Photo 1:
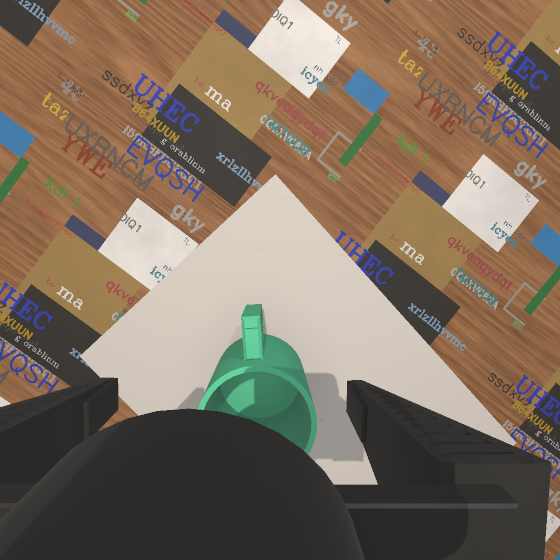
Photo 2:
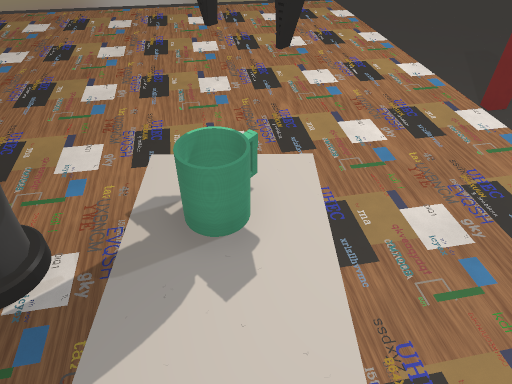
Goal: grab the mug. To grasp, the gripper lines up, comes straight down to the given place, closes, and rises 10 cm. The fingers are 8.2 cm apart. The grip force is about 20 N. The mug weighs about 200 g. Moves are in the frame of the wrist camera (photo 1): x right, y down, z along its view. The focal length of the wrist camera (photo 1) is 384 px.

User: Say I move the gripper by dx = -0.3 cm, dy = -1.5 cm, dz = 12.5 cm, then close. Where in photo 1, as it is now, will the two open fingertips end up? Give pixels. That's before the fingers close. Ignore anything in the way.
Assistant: [190, 317] and [310, 319]

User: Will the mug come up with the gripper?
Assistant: Yes
